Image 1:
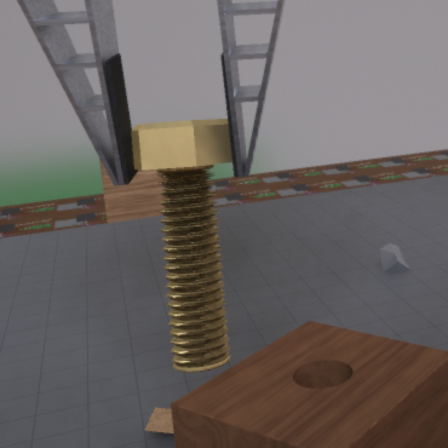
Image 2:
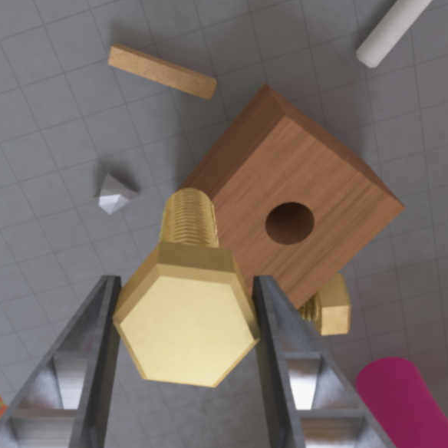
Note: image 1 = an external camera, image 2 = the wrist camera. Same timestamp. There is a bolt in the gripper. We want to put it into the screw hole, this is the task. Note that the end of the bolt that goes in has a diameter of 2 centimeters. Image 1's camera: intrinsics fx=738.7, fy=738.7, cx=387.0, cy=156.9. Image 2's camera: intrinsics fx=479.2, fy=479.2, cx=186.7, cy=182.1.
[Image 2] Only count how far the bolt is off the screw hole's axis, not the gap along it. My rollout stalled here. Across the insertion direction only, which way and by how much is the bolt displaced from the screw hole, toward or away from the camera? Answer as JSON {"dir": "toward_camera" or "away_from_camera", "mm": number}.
{"dir": "toward_camera", "mm": 17}
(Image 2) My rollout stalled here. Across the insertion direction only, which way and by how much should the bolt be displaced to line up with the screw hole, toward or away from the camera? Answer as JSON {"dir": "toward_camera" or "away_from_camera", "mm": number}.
{"dir": "away_from_camera", "mm": 17}
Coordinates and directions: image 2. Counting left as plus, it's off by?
39 mm
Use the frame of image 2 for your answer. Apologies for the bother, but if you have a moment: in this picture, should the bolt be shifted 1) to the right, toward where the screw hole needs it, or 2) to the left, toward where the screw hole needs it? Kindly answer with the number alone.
1
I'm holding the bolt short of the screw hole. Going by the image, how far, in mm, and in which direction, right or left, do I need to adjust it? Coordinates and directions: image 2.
39 mm, right
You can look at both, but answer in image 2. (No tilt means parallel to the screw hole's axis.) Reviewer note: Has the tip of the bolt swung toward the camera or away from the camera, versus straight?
The tip has swung 8° away from the camera.
